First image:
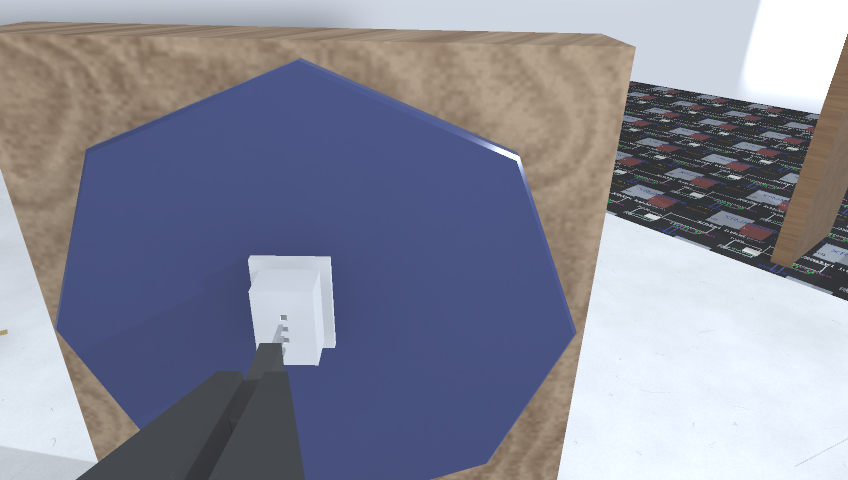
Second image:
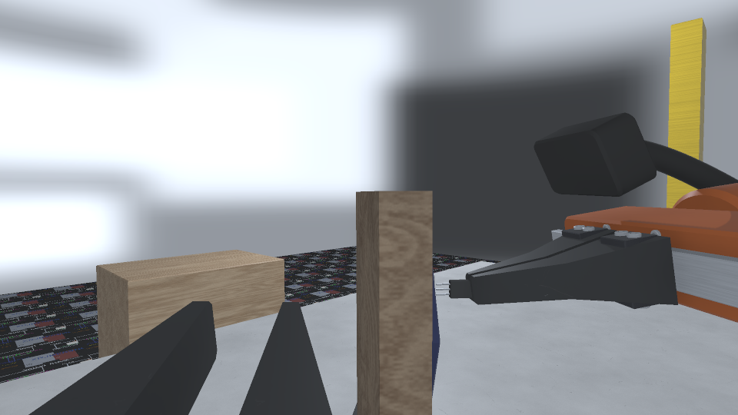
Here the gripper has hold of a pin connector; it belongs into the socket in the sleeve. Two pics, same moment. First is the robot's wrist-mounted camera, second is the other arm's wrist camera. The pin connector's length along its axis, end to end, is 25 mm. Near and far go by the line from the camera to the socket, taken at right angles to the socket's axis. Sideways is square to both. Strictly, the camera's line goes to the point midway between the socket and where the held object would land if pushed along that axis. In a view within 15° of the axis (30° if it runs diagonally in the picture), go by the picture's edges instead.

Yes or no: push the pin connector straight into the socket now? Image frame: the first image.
Yes. It's lined up and straight, so guide it straight in.
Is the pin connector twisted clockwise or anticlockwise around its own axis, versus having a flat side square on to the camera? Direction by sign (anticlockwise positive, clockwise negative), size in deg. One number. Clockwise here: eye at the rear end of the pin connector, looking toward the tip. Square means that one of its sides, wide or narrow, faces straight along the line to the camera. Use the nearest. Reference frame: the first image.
21
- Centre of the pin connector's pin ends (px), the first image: (282, 337)
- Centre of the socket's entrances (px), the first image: (284, 329)
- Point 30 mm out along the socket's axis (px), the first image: (238, 460)
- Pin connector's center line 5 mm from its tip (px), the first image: (276, 355)
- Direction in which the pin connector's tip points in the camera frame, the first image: [-0.02, -0.45, 0.89]
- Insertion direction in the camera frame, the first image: [-0.01, -0.45, 0.89]
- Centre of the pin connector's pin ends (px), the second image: (436, 289)
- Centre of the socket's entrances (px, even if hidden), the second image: (431, 289)
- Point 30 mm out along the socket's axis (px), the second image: (489, 287)
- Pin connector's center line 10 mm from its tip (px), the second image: (455, 288)
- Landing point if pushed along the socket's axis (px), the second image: (431, 289)
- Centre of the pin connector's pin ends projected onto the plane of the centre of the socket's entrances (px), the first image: (284, 330)
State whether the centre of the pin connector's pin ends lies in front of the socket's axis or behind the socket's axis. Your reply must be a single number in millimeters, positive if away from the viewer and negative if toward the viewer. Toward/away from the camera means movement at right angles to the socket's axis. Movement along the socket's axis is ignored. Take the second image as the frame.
0
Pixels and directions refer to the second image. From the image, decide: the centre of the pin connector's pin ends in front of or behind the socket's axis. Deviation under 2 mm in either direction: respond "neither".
neither
